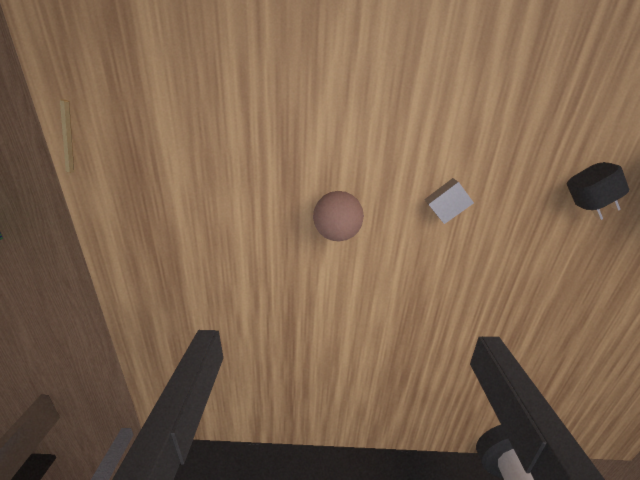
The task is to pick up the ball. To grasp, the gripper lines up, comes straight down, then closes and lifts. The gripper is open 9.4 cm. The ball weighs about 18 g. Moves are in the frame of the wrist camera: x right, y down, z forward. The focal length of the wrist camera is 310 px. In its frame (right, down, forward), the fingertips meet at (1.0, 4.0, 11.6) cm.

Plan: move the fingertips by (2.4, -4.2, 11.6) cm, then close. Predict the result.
It slips out as the fingers close.

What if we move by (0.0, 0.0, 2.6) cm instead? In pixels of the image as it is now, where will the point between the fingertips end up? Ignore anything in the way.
(342, 327)

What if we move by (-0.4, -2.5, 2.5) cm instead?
(334, 272)
